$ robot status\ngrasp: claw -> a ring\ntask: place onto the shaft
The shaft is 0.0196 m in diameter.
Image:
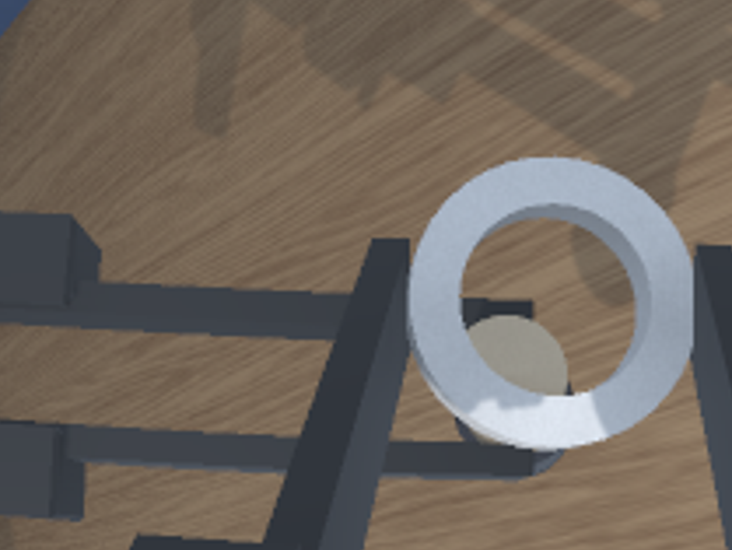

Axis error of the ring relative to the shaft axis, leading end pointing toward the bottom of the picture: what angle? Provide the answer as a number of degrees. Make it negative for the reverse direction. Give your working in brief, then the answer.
Leading end at (545, 308)
10 mm back along its center line: (558, 297)
If it were straight, that would be at (545, 296)
The difference has a component of 1.1 px toward the bottom of the picture
At about 6.68 px/mm, that's 1.1 / 6.68 = 0.2 mm
Its back end leans asin(0.2 / 10) = 1° that way, so its leading end points toward the top of the picture
=> -1

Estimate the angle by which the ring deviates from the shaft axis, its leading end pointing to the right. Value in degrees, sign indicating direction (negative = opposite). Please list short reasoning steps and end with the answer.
Leading end at (545, 308)
10 mm back along its center line: (558, 297)
If it were straight, that would be at (545, 296)
The difference has a component of 12.7 px to the right
At about 6.82 px/mm, that's 12.7 / 6.82 = 1.9 mm
Its back end leans asin(1.9 / 10) = 11° that way, so its leading end points to the left
=> -11

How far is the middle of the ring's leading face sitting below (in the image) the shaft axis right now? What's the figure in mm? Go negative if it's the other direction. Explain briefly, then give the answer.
Leading end at (545, 308), shaft at (506, 375)
Gap along the axis ≈ 9.7 mm
Pushed straight on, it lands at (545, 319)
Its miss has a component of 55.1 px toward the top of the picture
Scale that way ≈ 6.11 px/mm
Offset = 55.1 / 6.11 = 9.0 mm
=> -9.0
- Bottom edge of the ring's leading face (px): (545, 449)
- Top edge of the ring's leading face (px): (545, 173)
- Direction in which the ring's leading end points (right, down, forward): [-0.17, 0.25, 0.95]
